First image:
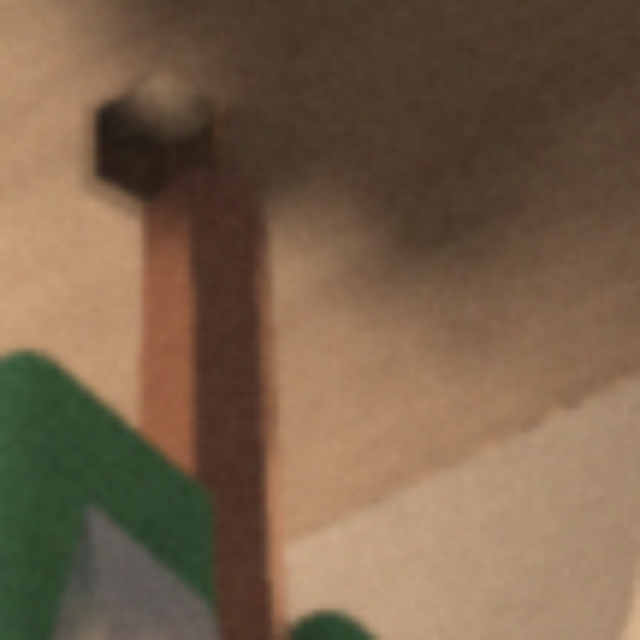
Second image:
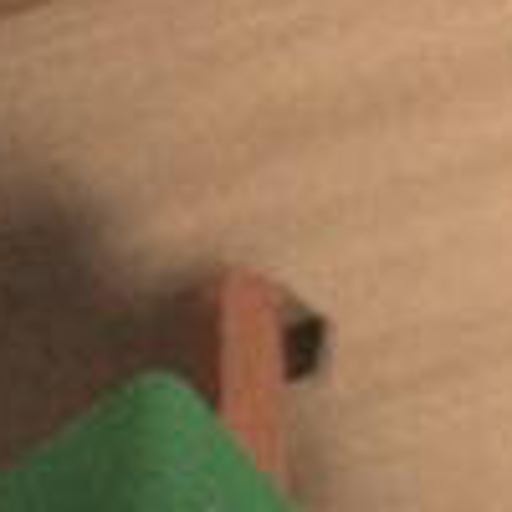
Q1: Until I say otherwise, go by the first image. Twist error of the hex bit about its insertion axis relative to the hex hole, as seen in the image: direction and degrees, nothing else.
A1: counterclockwise 16.9°
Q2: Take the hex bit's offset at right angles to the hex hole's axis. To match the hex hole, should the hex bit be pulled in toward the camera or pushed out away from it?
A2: Pulled in
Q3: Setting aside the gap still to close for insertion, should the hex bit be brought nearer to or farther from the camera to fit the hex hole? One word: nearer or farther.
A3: nearer
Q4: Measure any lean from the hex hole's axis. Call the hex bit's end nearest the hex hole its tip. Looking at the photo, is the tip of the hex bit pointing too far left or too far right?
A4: It's pointing too far right.
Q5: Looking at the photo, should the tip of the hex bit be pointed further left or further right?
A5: It should be pointed further left.
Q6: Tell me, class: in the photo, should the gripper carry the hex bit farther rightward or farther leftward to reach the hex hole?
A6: It should carry it farther leftward.
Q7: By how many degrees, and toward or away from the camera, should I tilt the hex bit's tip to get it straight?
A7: 1.9 degrees, away from the camera.
